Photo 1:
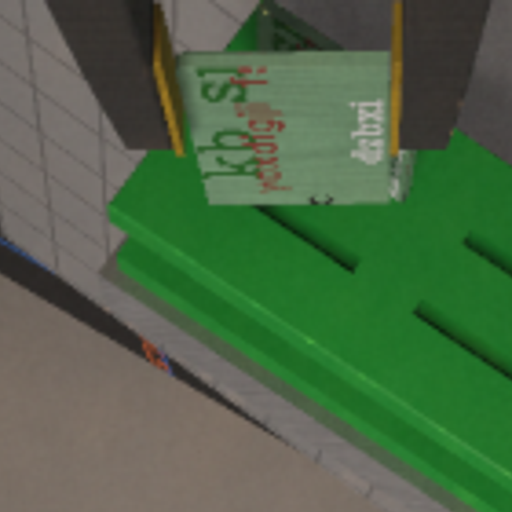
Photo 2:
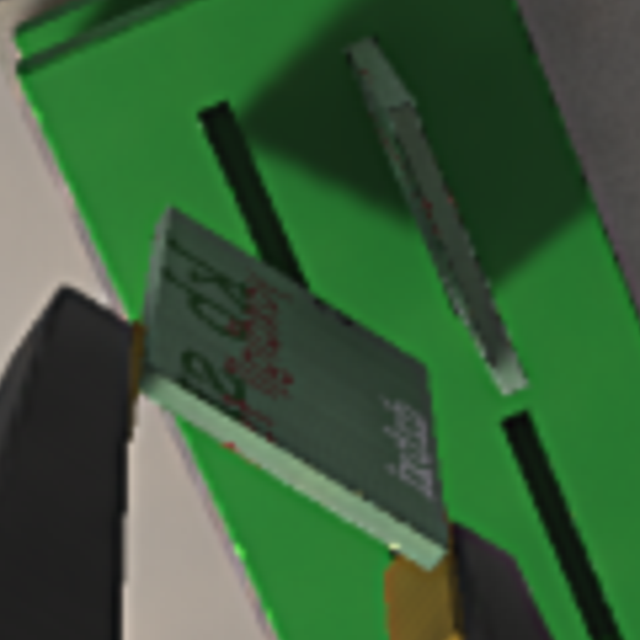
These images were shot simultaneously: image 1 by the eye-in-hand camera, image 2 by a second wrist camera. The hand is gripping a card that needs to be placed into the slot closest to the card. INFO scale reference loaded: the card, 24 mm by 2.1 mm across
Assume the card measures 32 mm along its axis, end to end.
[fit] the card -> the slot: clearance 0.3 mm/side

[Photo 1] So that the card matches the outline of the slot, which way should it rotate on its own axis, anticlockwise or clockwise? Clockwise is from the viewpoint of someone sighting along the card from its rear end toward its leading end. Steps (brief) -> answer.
Across its leading end, its midline runs from (209,197) to (388,196)
Matched to the slot, that would run from (224,147) to (373,246)
So it's rolled about 34° anticlockwise
So: Clockwise
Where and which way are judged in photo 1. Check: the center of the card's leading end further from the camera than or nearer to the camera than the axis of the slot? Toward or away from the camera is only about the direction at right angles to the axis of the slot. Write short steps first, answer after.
Photo 1: leading end at (299,197), slot at (284,216)
Photo 2: leading end at (292,295), slot at (271,241)
Let g be the gap along the axis, d the offset away from photo 1's camera, and s the offset to the right in photo 1
s ≈ 2.0 mm
In photo 1 it looks 2.5 mm out along the axis: 0.51 g + 0.86 d - 0.01 s = 2.5
In photo 2 it looks 4.5 mm out along the axis: 0.32 g - 0.56 d + 0.77 s = 4.5
Solving: g = 7.1 mm, d = -1.3 mm
So: Nearer
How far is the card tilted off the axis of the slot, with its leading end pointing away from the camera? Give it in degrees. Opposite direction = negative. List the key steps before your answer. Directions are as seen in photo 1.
If it were straight, the card would be seen about 31° from end-on
It's seen about 26° from end-on
Its rear end leans 31 - 26 = 5° nearer to the camera, so its leading end points further from the camera
So: 5
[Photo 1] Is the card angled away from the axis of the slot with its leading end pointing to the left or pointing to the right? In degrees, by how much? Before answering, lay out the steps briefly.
Leading end at (299,197)
30 mm back along its center line: (283,70)
If it were straight, that would be at (304,44)
The difference has a component of 19.9 px to the left
At about 8.89 px/mm, that's 19.9 / 8.89 = 2.2 mm
Its rear end leans asin(2.2 / 30) = 4° that way, so its leading end points to the right
So: 4° right
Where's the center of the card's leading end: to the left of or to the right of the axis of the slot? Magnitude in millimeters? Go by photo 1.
2.0 mm right
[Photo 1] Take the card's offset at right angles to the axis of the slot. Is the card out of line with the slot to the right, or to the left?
right
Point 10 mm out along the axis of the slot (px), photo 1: (284,174)
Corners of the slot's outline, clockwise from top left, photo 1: (216,159), (363,258), (352,273), (205,174)
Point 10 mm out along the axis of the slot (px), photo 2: (285,280)
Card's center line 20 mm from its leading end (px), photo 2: (291,397)
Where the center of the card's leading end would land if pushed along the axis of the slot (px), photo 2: (282,267)
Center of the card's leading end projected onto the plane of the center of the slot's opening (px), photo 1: (298,226)
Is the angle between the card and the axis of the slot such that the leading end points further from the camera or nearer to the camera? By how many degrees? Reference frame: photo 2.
0°
